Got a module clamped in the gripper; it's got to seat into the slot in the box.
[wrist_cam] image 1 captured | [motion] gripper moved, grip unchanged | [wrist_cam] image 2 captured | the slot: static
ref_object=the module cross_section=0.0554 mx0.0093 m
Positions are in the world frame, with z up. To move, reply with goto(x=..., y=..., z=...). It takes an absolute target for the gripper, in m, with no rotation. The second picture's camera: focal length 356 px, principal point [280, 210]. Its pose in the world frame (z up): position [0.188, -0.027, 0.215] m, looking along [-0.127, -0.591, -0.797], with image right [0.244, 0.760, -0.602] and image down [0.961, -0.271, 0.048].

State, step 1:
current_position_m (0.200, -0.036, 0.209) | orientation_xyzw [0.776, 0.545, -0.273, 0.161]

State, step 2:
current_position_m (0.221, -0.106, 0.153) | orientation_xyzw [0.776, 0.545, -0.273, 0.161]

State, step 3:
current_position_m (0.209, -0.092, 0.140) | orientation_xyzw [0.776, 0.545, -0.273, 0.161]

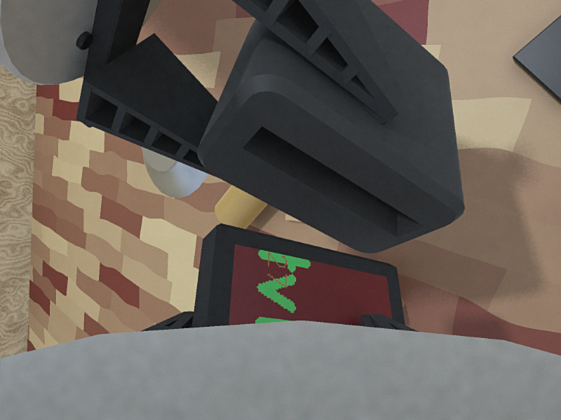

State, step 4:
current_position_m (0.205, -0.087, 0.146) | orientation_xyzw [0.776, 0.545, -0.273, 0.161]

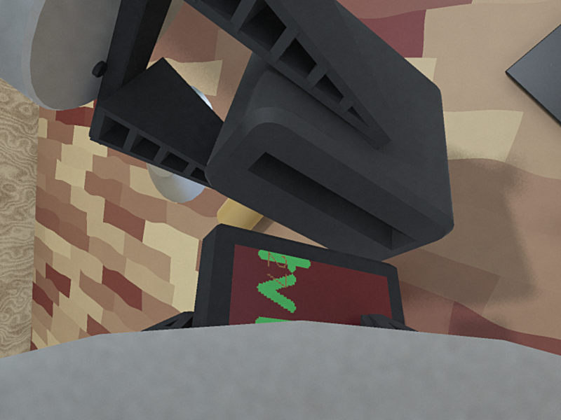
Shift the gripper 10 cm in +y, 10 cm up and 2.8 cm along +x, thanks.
goto(x=0.233, y=0.013, z=0.246)
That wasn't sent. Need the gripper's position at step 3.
(0.209, -0.092, 0.140)
